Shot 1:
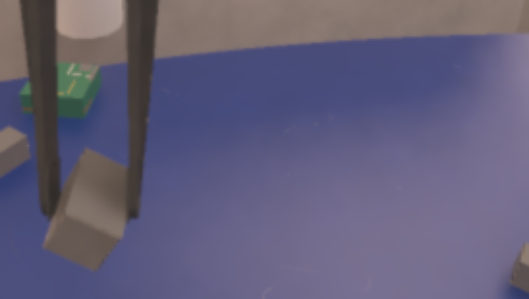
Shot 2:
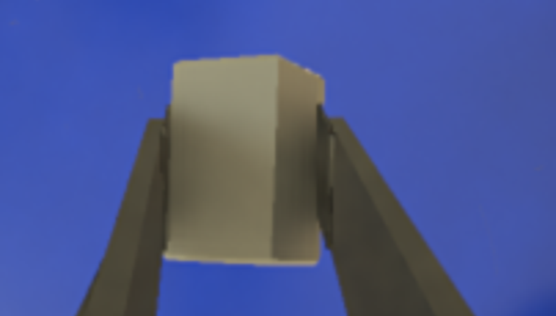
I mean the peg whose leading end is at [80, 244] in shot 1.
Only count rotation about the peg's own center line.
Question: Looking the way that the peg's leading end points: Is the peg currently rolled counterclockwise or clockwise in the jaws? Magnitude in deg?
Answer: Counterclockwise, 29 degrees
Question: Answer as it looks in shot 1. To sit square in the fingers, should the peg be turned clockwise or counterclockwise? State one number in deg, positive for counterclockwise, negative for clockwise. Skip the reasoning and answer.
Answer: 29
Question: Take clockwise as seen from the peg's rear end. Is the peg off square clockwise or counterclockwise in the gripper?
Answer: Counterclockwise
